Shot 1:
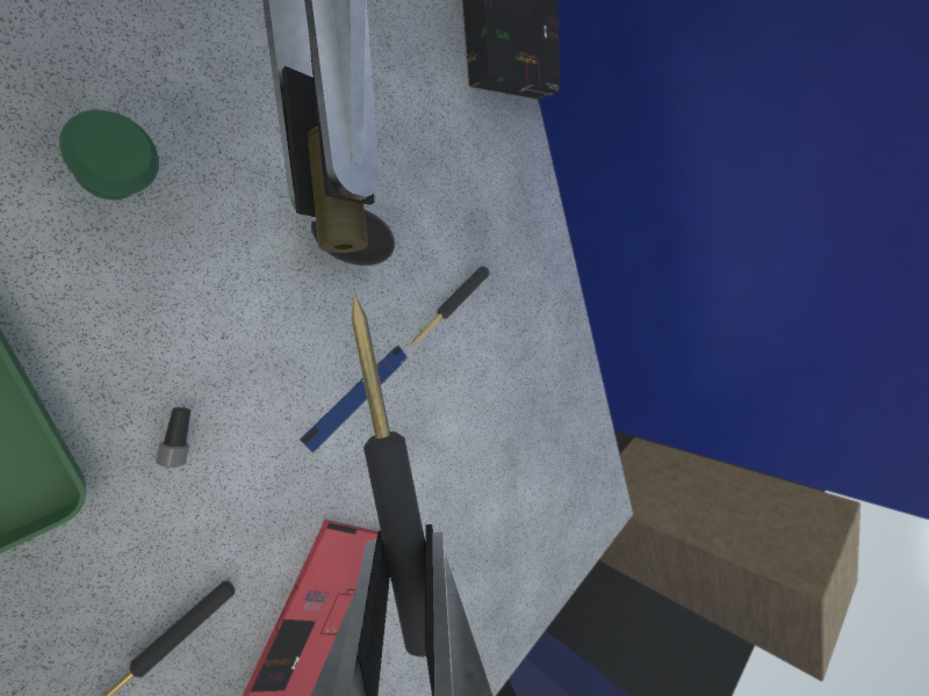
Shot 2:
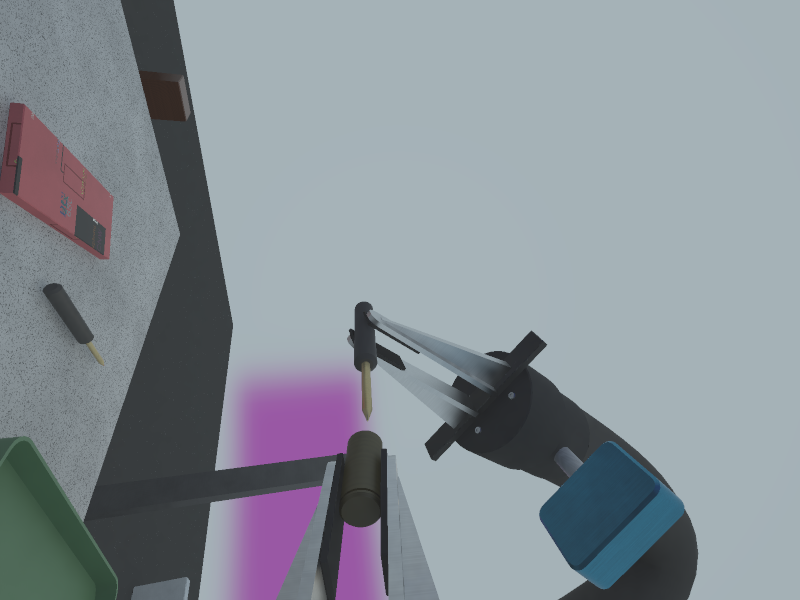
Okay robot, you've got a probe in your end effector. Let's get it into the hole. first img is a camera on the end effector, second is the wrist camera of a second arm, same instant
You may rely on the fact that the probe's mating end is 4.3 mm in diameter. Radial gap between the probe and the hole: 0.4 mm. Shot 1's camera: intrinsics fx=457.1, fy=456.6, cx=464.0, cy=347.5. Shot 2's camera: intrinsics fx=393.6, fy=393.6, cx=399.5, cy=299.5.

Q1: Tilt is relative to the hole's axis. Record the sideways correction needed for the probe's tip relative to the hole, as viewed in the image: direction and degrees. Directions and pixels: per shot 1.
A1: Right, 6°

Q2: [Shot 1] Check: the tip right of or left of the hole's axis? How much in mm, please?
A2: right, 1.5 mm

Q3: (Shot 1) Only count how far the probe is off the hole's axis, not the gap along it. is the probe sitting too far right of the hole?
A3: yes

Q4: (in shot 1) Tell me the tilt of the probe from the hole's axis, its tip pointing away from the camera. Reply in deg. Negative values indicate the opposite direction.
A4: -7

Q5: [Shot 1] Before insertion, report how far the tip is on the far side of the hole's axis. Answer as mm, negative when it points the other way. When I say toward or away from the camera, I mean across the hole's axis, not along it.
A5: 0.3
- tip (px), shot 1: (354, 295)
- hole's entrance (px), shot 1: (343, 246)
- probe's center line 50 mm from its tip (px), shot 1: (390, 471)
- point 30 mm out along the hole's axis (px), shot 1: (355, 357)
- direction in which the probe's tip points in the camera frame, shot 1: [-0.18, -0.98, -0.10]
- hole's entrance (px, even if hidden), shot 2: (365, 444)
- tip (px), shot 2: (367, 420)
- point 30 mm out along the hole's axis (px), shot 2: (367, 401)
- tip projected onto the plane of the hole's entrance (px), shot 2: (366, 441)
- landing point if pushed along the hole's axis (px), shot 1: (349, 246)

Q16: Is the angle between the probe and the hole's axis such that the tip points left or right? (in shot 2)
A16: right
